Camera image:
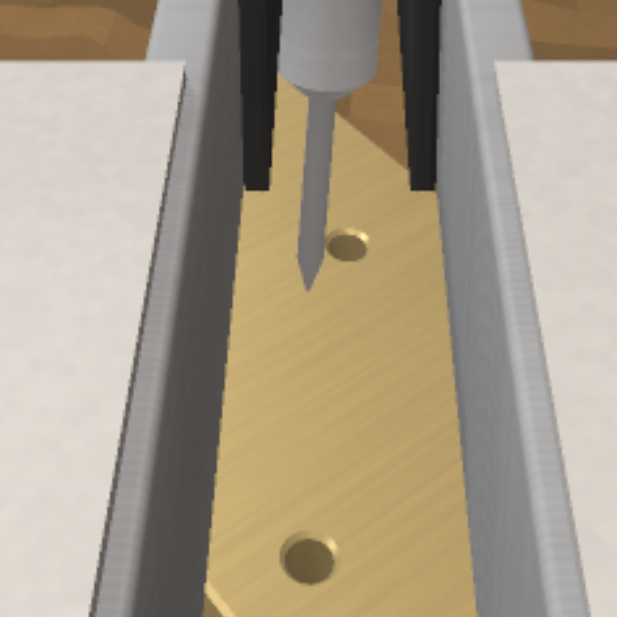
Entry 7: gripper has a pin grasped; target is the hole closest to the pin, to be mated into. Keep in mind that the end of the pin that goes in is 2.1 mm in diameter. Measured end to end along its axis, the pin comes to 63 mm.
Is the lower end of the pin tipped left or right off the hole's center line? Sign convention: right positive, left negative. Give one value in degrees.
0
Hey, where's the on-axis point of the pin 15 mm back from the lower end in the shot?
(320, 130)
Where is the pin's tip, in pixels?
(307, 290)
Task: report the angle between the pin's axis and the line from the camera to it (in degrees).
52
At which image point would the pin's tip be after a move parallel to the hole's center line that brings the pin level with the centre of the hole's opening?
(288, 543)
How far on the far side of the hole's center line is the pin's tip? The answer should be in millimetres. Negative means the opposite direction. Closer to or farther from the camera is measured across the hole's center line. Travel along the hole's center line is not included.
+1.2
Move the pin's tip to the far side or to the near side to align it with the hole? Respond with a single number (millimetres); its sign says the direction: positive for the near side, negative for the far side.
+1.2
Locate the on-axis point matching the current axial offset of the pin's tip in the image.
(331, 303)
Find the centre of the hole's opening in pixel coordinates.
(309, 557)
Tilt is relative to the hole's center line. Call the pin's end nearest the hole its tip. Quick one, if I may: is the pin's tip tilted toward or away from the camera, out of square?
Toward
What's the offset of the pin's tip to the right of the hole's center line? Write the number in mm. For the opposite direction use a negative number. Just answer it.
-2.0
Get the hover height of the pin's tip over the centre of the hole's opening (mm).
29.5
